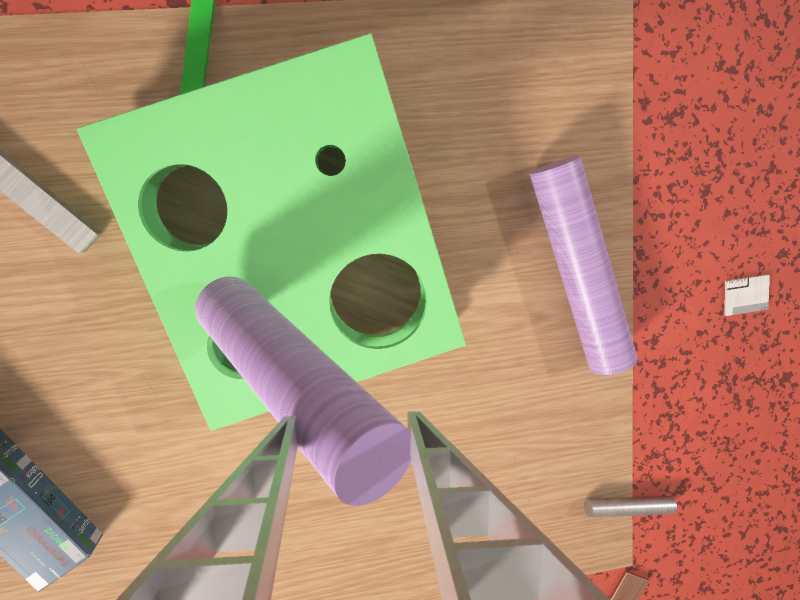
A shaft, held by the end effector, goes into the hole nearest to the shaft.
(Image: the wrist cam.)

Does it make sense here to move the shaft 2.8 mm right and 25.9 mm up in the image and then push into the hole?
No. That move goes the wrong way. Swing the shaft's back end 30° left and 12° up in the image, pivoting on its tip. Shift the shaft 2.8 mm right and 25.9 mm down in the image. Then slide it straight in.
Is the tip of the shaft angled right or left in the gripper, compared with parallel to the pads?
left
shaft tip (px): [226, 305]
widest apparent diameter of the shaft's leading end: 63 px
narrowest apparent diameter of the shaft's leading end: 53 px
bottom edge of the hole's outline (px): [242, 375]
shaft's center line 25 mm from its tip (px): [246, 326]
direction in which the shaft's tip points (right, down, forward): [-0.58, -0.37, 0.72]
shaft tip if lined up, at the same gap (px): [235, 356]
